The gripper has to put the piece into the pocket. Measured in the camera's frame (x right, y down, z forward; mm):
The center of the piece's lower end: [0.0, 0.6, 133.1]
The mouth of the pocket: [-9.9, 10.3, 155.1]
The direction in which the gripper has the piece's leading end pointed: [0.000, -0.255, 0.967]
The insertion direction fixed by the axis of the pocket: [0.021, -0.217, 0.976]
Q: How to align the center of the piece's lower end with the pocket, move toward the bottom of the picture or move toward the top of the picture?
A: Down

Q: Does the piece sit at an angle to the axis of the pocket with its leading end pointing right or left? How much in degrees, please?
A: Left, 1.2 degrees

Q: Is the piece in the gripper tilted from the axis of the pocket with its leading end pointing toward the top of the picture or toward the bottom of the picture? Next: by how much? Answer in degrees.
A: Up, 2.2 degrees

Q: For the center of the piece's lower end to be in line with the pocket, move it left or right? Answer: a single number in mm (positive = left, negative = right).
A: 10.3
